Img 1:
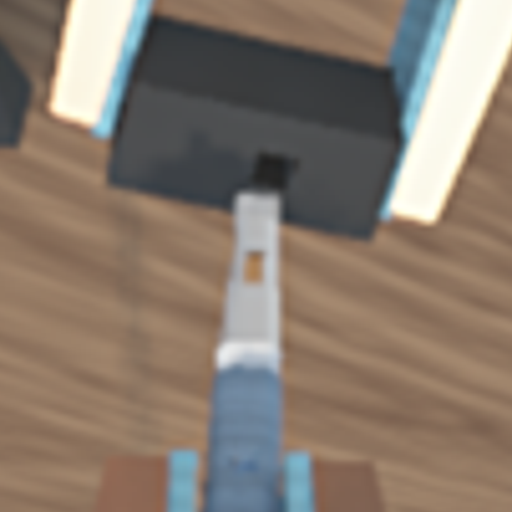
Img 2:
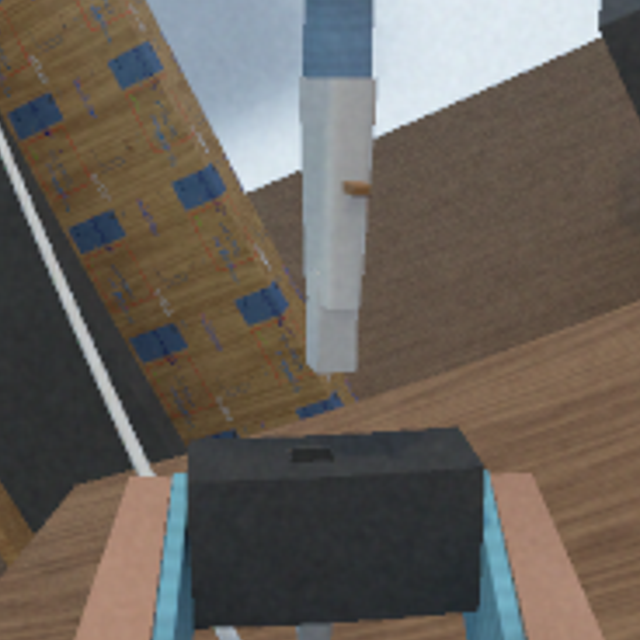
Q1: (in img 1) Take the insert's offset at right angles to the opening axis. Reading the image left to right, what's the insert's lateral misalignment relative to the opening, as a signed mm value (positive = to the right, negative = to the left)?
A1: -2 mm

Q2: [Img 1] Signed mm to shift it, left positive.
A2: -2 mm

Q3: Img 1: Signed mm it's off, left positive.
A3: 2 mm

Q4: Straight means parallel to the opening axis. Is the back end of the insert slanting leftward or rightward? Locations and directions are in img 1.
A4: It slants leftward.

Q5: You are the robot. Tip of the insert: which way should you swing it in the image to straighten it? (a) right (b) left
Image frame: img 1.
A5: b

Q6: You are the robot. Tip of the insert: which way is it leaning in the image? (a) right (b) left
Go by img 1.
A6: a

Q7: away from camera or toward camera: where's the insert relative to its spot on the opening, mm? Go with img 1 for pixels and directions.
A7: toward camera, 1 mm

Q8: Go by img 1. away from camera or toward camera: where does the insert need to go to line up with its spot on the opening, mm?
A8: away from camera, 1 mm
